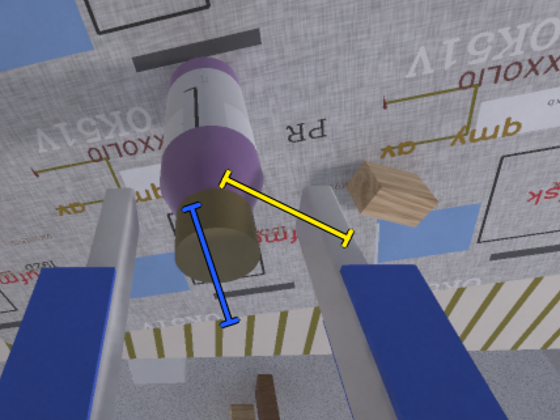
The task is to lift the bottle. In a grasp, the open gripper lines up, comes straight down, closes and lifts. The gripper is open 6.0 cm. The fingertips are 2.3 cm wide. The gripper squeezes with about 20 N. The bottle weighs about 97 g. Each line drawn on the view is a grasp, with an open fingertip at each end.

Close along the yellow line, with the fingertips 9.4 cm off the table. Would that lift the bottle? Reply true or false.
false
